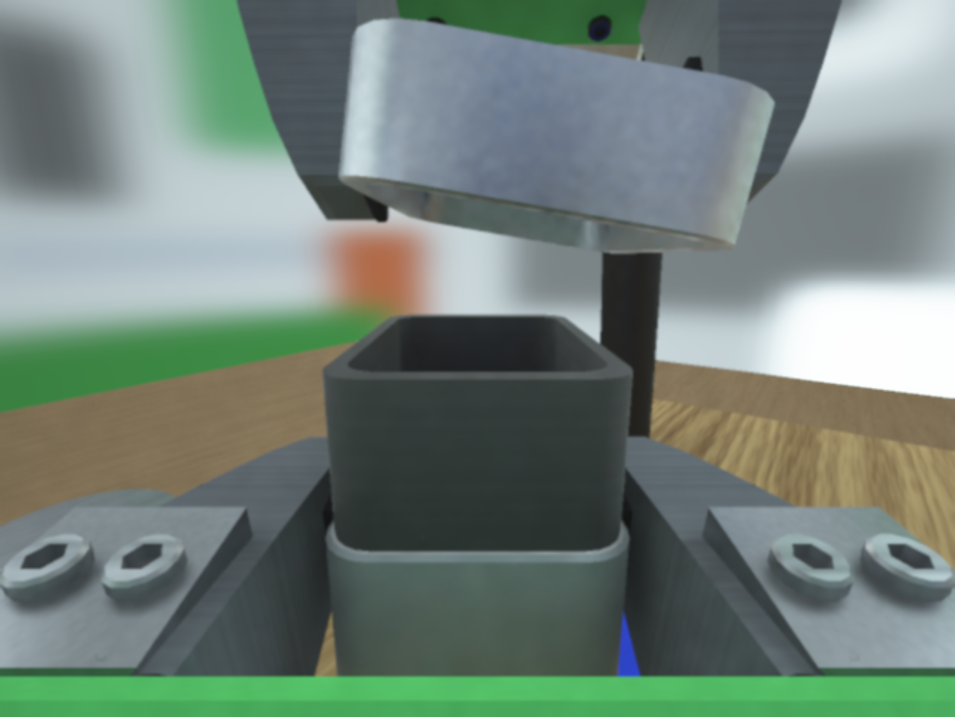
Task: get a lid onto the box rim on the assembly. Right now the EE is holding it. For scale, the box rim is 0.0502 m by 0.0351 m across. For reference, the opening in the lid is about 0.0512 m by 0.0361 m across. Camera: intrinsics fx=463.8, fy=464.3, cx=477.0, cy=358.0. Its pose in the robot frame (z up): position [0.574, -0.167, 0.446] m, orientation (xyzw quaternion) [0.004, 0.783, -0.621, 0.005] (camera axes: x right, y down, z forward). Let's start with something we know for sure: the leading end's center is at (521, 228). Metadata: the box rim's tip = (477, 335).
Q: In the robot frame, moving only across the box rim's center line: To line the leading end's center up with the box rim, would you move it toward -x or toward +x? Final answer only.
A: +x
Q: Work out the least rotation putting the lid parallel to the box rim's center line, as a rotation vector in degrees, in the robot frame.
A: [-1, 10, 0]
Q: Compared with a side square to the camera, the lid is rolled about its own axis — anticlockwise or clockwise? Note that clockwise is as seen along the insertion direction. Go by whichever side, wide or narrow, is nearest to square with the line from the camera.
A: Anticlockwise
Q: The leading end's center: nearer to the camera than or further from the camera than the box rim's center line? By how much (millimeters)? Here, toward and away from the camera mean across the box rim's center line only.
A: 0 mm
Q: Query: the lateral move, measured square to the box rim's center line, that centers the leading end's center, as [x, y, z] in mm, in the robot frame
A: [6.4, -0.7, 0.1]
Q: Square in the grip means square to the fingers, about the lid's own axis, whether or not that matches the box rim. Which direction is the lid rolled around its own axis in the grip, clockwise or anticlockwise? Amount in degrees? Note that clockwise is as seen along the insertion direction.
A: 0°
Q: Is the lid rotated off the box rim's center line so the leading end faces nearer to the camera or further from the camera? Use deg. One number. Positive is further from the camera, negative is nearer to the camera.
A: -1
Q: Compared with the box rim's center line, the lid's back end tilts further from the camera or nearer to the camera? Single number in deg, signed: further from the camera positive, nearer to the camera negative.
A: 1
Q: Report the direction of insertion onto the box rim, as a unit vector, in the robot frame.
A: [0.01, 0.00, -1.00]
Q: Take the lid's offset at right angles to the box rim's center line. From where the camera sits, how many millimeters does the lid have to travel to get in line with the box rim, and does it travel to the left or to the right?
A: 6 mm, to the left
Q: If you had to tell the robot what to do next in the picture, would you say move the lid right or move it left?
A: I'd say move it left.
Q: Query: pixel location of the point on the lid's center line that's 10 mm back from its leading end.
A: (534, 156)
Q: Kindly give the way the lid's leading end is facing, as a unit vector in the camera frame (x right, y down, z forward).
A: [-0.17, 0.96, 0.21]
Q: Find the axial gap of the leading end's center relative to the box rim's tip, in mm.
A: 16
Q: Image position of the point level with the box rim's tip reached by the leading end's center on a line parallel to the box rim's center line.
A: (518, 336)
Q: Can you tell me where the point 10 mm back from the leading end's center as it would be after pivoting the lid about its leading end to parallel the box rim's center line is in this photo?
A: (522, 155)
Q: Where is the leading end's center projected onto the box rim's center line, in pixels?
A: (477, 229)
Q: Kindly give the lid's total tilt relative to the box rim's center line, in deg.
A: 10
